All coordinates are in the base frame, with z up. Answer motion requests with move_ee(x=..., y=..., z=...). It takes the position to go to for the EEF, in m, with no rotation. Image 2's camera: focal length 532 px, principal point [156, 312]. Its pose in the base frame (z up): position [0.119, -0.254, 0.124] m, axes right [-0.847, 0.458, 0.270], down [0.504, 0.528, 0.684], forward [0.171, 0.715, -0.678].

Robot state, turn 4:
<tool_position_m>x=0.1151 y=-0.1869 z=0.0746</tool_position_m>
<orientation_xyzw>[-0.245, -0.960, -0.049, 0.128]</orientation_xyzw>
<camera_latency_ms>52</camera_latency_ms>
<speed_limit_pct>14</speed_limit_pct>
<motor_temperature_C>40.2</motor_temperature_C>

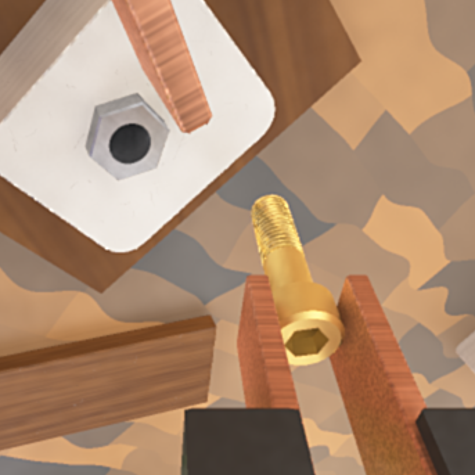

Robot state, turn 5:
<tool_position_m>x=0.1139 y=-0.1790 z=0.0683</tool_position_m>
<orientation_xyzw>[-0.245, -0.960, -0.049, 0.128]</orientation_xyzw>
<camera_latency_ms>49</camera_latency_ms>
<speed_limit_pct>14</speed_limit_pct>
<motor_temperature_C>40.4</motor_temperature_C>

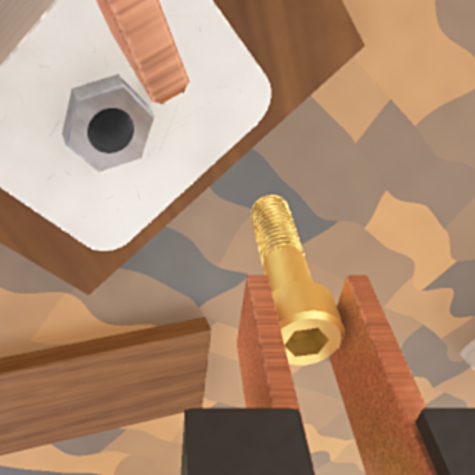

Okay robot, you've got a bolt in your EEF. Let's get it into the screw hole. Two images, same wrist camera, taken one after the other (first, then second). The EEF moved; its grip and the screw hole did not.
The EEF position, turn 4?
x=0.1151 y=-0.1869 z=0.0746
